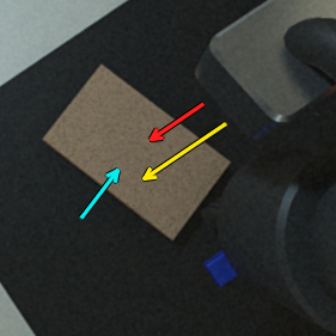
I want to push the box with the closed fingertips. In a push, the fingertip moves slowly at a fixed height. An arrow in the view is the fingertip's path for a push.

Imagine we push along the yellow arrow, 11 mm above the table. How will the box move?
It slides, and turns clockwise by about 35° (seen from above).
